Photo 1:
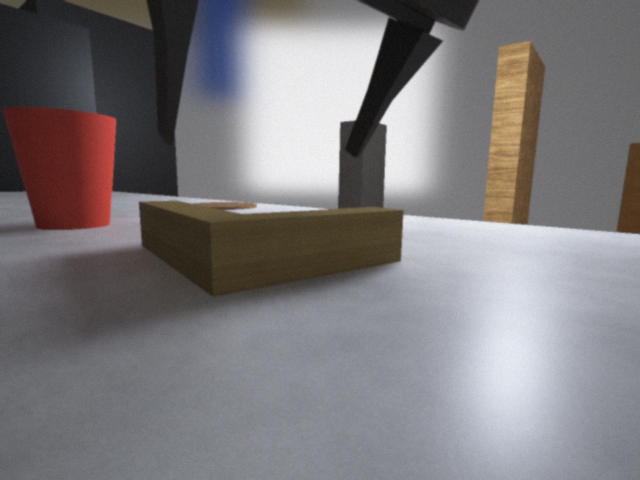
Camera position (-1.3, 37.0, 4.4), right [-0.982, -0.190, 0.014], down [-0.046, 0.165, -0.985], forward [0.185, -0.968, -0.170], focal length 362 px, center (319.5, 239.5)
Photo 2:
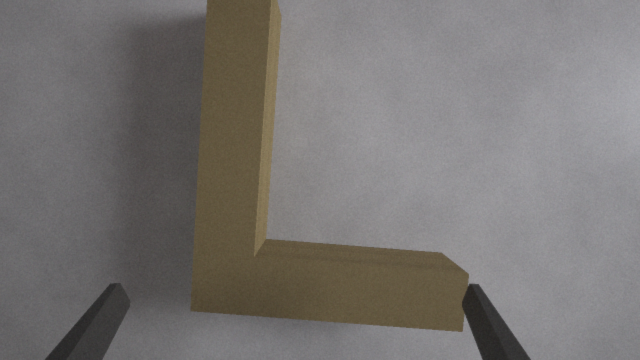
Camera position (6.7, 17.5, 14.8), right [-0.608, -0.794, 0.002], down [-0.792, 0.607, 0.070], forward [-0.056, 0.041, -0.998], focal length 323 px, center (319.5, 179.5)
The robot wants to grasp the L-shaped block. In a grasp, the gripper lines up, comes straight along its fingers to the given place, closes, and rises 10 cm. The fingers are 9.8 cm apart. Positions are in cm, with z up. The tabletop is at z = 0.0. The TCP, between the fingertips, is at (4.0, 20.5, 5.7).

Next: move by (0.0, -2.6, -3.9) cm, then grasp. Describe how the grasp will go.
A finger hits the L-shaped block on the way in.

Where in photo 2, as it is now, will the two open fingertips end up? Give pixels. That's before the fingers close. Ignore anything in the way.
(232, 214) and (473, 215)

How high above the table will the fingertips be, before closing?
1.8 cm
